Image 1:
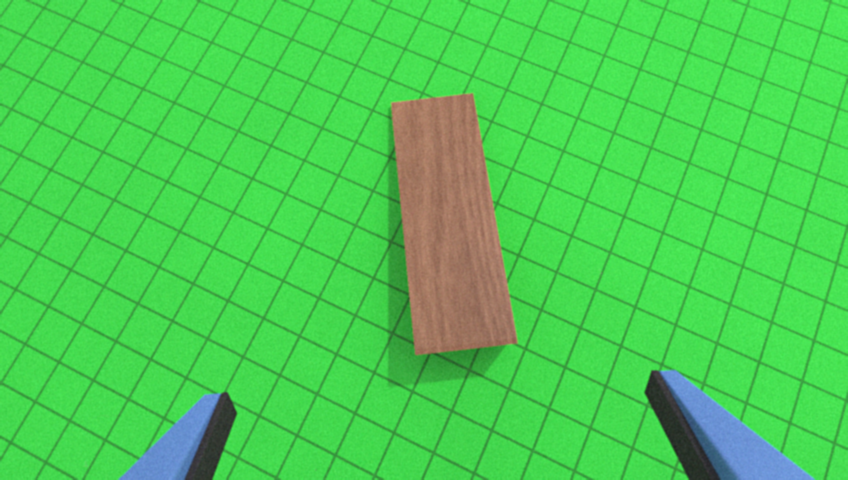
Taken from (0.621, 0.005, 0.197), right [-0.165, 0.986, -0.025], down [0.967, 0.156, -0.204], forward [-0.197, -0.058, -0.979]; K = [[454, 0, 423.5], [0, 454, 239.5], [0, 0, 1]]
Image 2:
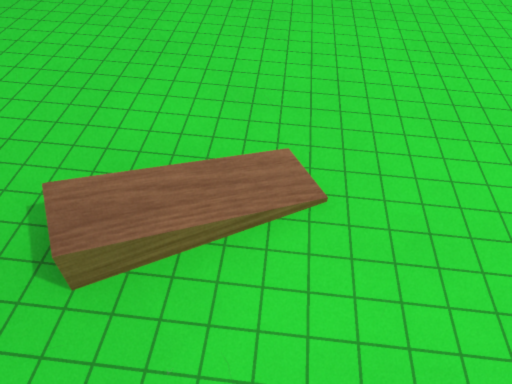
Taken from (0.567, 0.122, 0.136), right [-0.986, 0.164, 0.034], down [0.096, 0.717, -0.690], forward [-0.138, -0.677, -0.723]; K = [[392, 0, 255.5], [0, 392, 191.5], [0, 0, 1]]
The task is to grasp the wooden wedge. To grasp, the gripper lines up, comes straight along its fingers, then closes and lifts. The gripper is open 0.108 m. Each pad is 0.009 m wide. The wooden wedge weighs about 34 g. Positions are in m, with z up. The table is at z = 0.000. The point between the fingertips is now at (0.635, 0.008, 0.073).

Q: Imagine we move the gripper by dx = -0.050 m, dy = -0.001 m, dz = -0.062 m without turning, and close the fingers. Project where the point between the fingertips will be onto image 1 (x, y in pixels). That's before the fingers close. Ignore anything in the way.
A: (454, 248)

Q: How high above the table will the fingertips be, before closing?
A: 0.012 m

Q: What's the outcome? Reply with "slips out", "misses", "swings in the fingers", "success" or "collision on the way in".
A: success
